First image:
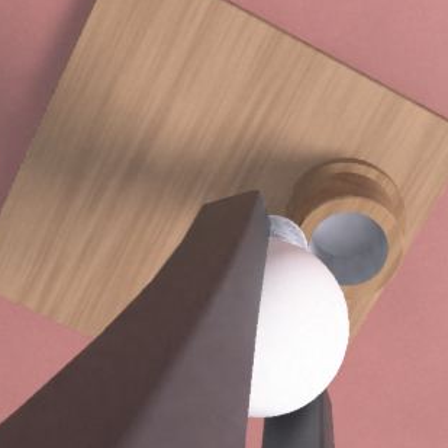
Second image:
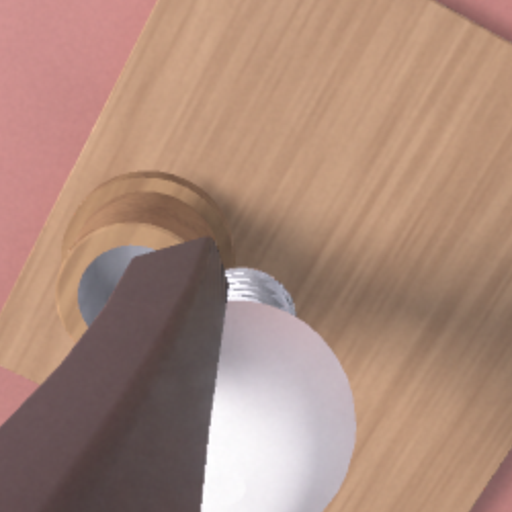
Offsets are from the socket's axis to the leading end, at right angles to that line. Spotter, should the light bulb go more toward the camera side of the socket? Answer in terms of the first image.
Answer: No
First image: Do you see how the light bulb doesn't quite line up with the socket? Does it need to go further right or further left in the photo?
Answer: It needs to go further right.
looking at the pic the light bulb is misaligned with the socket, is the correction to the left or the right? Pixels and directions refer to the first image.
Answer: to the right
